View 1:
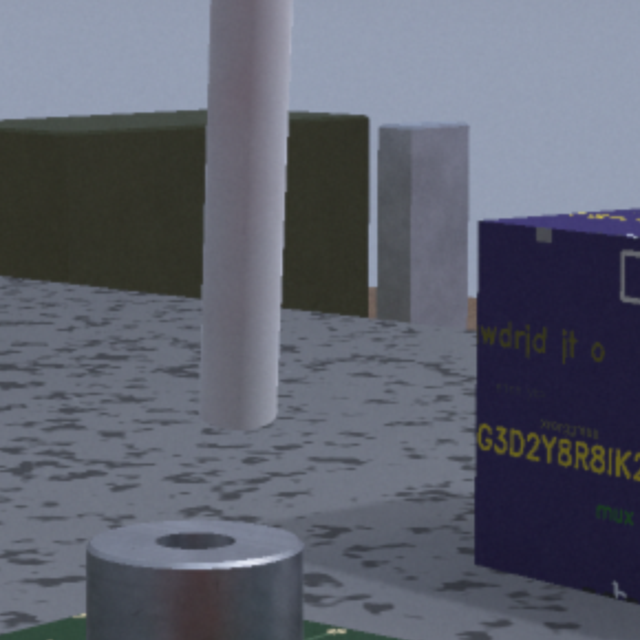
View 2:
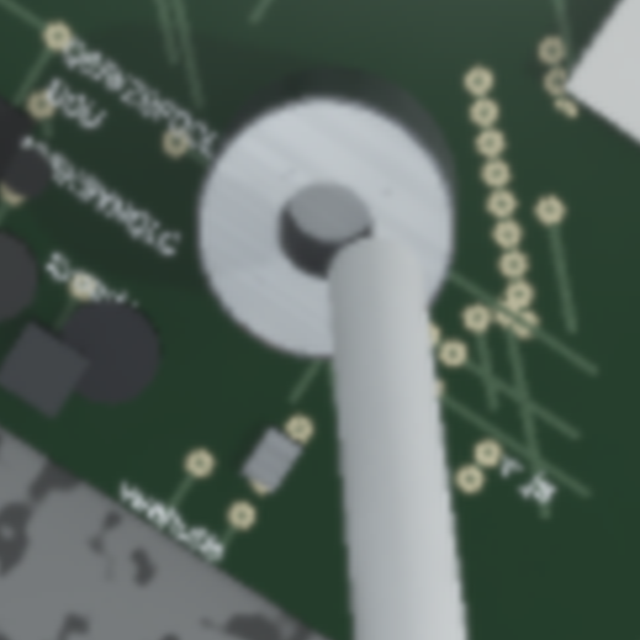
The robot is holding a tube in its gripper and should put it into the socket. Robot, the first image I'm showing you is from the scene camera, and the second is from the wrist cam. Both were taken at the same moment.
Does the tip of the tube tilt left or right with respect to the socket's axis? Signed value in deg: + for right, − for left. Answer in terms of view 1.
-1

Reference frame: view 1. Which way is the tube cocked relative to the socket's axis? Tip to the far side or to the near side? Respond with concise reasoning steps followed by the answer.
If it were straight, the tube would be seen about 81° from end-on
It's seen about 64° from end-on
Its tail end leans 81 - 64 = 17° to the near side, so its tip points to the far side
Answer: far side
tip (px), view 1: (237, 412)
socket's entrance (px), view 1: (195, 540)
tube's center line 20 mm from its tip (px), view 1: (245, 189)
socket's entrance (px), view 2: (325, 230)
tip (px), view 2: (375, 280)
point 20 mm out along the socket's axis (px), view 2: (314, 283)
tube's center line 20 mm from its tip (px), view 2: (389, 425)
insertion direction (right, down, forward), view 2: [0.01, -0.35, 0.93]
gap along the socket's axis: 11.3 mm
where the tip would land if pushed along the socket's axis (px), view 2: (379, 250)
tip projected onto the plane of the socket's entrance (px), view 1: (237, 545)

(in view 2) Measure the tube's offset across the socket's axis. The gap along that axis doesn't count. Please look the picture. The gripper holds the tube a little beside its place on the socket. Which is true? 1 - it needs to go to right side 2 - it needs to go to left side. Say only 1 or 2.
2

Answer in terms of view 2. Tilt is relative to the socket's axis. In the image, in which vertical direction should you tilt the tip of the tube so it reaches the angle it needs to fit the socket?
Down

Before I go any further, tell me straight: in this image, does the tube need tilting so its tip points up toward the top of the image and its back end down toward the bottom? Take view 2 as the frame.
No
